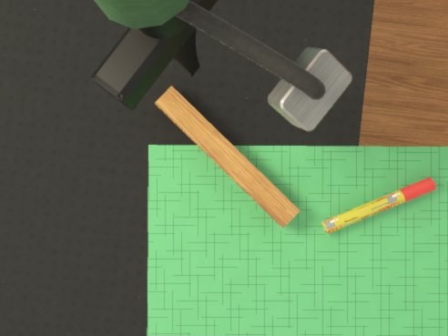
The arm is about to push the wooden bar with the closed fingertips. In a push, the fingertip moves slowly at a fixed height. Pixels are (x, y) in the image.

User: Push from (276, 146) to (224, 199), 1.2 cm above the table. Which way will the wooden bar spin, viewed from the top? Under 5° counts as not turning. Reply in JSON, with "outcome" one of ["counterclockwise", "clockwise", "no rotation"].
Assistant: {"outcome": "clockwise"}
